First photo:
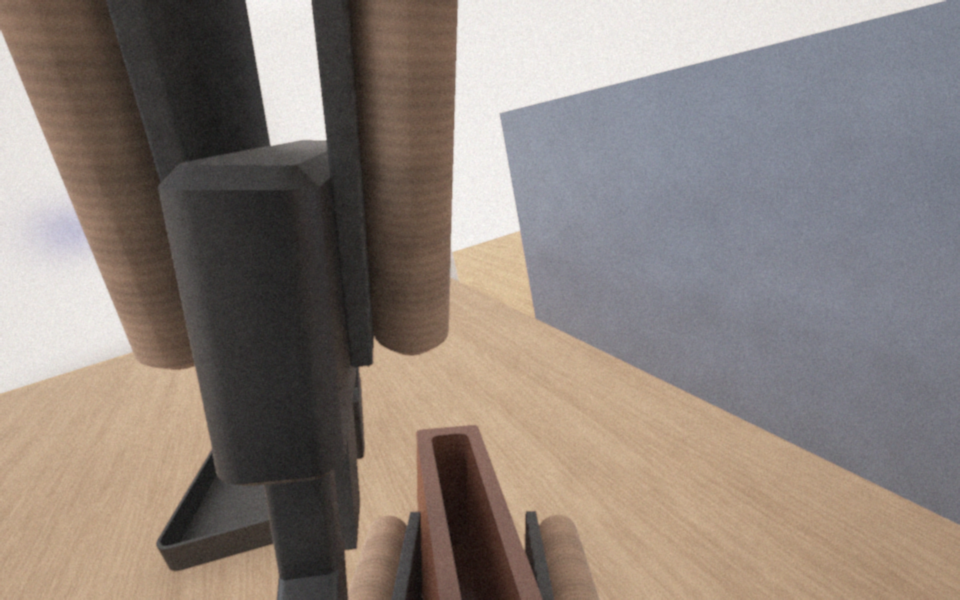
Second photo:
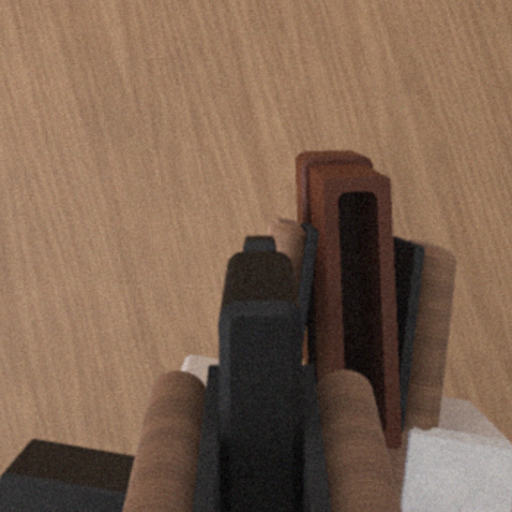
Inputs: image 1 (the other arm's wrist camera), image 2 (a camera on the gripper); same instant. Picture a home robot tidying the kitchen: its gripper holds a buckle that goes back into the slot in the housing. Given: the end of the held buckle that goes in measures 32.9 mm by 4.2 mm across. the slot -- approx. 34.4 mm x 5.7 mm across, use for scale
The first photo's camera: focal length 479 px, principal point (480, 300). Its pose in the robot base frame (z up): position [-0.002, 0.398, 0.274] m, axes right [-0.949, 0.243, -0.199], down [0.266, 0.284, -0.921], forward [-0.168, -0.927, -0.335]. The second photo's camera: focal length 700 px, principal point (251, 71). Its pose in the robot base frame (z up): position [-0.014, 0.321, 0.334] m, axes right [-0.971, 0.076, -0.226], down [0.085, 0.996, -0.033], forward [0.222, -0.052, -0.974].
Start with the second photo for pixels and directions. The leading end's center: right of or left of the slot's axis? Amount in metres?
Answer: left, 0.015 m
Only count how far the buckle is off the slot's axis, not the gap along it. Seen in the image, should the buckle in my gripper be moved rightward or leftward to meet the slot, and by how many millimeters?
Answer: Rightward, 15 mm
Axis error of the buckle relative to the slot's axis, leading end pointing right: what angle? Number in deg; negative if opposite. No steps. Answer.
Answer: +2
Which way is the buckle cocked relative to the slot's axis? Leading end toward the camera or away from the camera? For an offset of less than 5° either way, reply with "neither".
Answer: neither
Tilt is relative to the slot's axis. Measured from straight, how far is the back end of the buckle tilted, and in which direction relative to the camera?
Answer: 3°, away from the camera
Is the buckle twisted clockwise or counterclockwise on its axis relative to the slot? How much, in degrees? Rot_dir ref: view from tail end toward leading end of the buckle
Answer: clockwise, 1°
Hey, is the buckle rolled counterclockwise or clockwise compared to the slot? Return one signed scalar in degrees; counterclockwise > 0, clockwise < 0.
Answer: -1
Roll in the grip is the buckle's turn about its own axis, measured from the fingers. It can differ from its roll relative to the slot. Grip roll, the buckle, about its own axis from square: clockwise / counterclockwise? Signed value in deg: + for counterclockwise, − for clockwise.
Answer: 0
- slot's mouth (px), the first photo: (468, 512)
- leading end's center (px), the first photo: (339, 530)
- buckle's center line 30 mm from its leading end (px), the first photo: (311, 261)
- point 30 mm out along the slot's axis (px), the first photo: (474, 270)
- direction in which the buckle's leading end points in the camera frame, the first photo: [-0.02, 0.94, 0.34]
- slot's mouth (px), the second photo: (362, 312)
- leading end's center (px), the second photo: (260, 341)
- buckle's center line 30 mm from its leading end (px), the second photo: (261, 461)
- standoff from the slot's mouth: 0.002 m
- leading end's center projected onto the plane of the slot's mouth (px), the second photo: (260, 335)
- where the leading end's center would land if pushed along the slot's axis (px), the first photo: (340, 547)
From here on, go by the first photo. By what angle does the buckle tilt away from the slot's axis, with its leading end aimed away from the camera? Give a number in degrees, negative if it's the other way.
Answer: +3
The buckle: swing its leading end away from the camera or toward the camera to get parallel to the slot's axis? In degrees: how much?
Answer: toward, 3°
